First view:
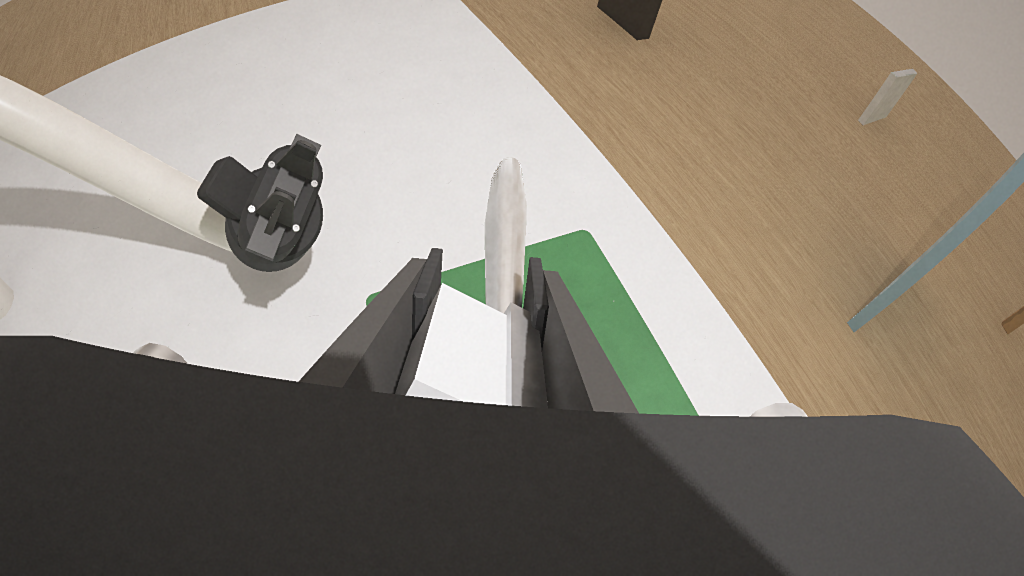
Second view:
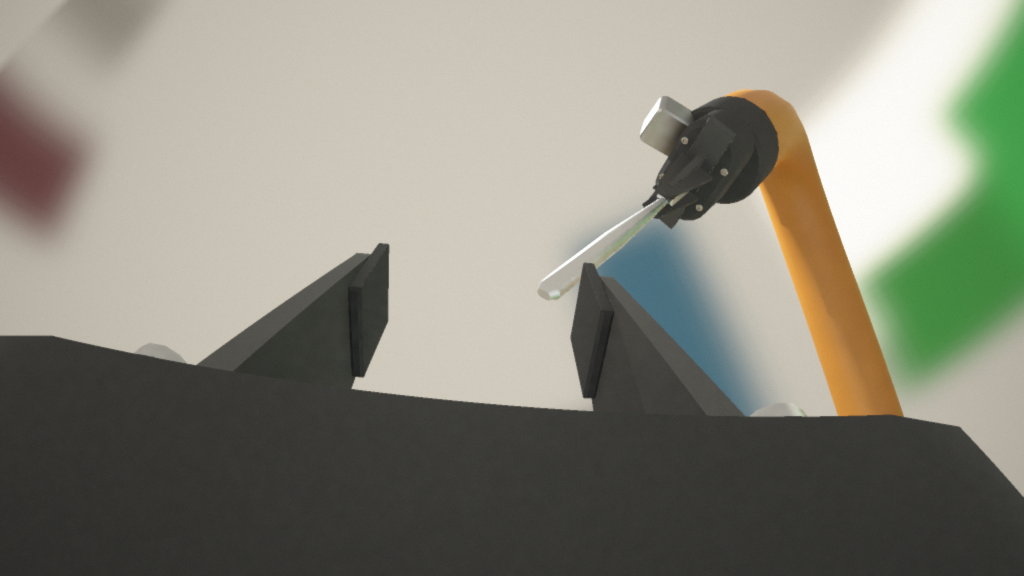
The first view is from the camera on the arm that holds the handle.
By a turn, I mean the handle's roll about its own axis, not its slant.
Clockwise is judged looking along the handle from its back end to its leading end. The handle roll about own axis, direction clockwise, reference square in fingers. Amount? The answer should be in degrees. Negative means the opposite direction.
+23
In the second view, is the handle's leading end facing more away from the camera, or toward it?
Toward
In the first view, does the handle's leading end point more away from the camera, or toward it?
Away
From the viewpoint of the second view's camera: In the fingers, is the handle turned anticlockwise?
Yes
